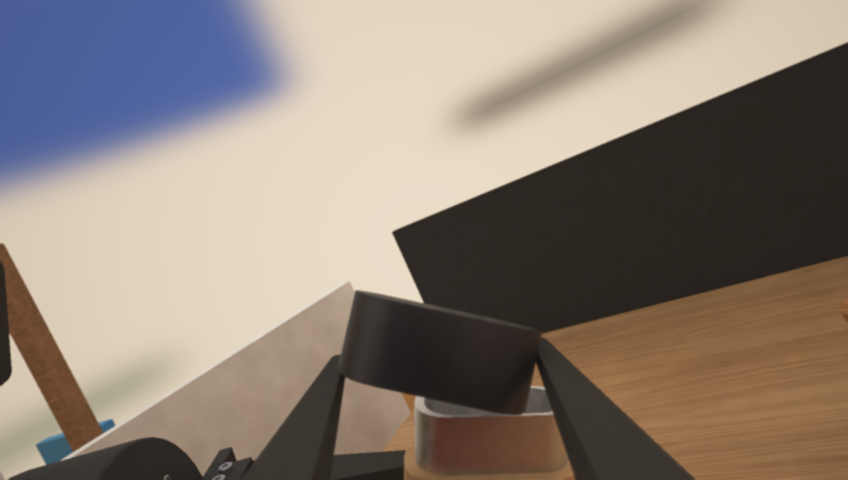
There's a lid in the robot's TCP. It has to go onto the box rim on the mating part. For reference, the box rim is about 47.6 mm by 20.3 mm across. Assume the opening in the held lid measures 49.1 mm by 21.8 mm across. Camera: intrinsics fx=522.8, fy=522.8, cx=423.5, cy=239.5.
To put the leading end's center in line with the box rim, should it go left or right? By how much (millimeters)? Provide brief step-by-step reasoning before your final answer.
Leading end at [431, 389], box rim at [491, 400]
Gap along the axis ≈ 9.4 mm
Pushed straight on, it lands at [431, 420]
Its miss has a component of 60.6 px left
Scale that way ≈ 3.39 px/mm
Offset = 60.6 / 3.39 = 17.9 mm
=> 17.9 mm right
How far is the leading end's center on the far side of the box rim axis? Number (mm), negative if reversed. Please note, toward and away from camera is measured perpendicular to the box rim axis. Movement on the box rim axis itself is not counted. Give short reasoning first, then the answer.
Leading end at [431, 389], box rim at [491, 400]
Gap along the axis ≈ 9.4 mm
Pushed straight on, it lands at [431, 420]
Its miss has a component of 22.1 px to the near side
Scale that way ≈ 1.55 px/mm
Offset = 22.1 / 1.55 = 14.3 mm
=> -14.3
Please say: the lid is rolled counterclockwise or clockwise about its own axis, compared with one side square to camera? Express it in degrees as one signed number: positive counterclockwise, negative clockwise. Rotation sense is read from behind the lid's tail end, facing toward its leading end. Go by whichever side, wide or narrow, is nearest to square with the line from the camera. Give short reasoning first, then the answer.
Across its leading end, its midline runs from [337, 369] to [523, 409]
Square to the camera, that would run from [339, 367] to [525, 411]
So it's rolled about 5° counterclockwise
=> 5
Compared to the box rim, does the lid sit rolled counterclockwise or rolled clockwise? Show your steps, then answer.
Across its leading end, its midline runs from [337, 369] to [523, 409]
Matched to the box rim, that would run from [337, 369] to [522, 408]
So it's rolled about 2° clockwise
=> clockwise
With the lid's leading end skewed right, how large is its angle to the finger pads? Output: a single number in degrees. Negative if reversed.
-17
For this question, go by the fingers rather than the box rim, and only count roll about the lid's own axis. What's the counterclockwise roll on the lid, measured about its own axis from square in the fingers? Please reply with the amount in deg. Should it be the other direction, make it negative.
3
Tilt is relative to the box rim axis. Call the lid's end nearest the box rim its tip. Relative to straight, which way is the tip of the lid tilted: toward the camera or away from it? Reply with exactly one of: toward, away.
toward
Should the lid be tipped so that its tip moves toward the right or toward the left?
Its tip should move toward the right.
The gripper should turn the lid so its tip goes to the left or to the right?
So the tip goes to the right.
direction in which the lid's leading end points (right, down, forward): [-0.21, 0.97, -0.08]
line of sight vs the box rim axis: 65 deg
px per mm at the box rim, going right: 3.3
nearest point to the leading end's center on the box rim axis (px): [492, 371]
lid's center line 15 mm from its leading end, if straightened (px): [430, 337]
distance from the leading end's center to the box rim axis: 22.8 mm
